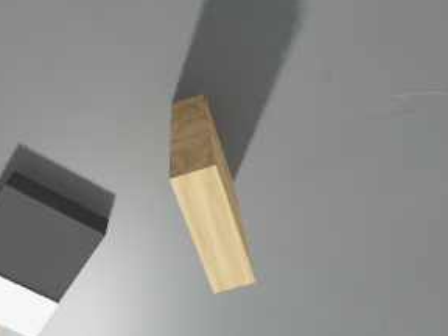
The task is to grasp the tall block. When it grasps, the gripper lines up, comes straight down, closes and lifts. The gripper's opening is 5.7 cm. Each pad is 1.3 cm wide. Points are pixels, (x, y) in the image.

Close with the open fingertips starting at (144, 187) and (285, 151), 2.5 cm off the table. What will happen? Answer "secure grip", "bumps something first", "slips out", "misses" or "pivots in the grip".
secure grip
